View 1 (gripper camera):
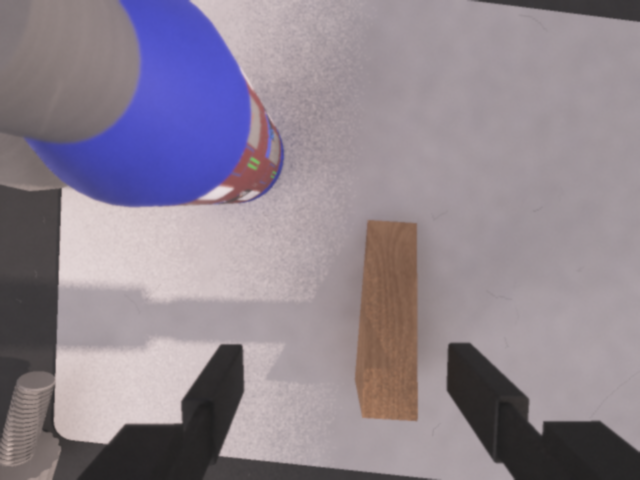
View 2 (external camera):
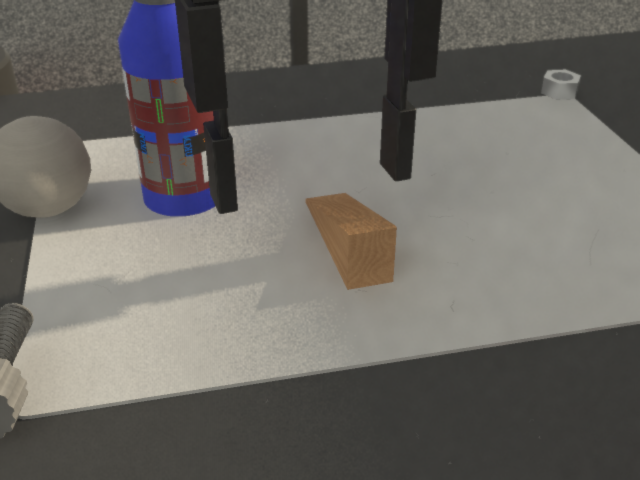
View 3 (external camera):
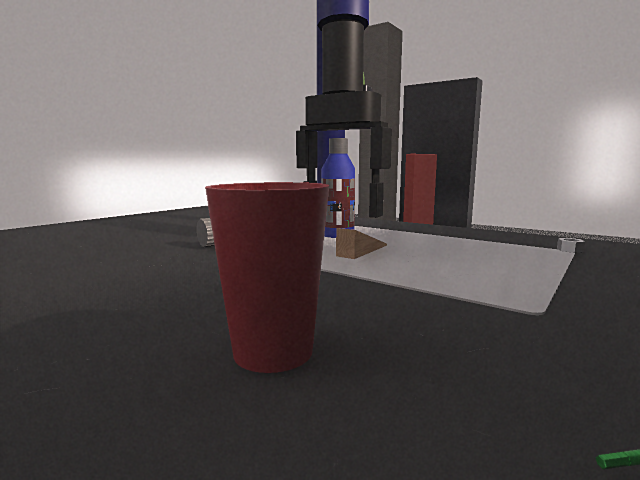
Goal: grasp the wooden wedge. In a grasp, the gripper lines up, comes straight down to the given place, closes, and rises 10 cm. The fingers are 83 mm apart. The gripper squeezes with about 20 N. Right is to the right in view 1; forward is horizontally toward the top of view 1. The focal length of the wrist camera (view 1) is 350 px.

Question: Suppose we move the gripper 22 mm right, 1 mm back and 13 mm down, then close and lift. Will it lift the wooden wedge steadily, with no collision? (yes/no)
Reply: no
